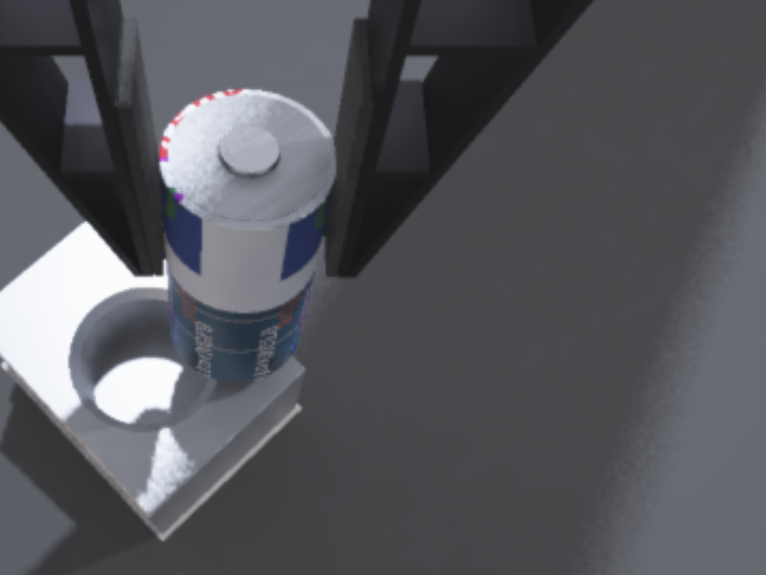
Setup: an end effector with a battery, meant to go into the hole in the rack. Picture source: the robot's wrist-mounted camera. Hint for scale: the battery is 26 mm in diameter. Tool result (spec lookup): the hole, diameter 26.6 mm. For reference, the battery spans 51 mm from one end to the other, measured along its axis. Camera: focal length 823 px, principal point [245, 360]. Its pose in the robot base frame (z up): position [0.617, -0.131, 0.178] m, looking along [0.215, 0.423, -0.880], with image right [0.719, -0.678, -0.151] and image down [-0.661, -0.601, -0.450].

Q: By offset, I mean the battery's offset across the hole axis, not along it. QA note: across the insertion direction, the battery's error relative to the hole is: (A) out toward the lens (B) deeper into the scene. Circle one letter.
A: B
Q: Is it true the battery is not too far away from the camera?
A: No
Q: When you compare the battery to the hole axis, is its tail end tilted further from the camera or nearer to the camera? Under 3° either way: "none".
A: Further
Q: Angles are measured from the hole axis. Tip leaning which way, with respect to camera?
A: Toward the camera.
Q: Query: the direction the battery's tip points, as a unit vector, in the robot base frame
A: [-0.14, 0.14, -0.98]
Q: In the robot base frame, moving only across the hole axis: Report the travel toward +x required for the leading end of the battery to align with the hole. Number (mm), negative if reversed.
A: -17.1
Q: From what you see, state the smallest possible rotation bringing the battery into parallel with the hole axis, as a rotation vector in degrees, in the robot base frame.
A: [5, -8, -2]
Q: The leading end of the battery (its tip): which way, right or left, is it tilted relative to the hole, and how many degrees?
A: Left, 4°
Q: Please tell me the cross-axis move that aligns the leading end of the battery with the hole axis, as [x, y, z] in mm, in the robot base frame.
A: [-17.1, 8.0, 1.9]
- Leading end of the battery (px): [235, 324]
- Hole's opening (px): [144, 357]
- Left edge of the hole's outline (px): [78, 368]
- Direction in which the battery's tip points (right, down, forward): [-0.05, 0.45, 0.89]
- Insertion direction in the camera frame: [-0.01, 0.30, 0.95]
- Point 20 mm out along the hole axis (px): [132, 322]
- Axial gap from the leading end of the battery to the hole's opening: 2.8 mm
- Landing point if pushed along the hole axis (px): [235, 329]
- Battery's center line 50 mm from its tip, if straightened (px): [234, 202]
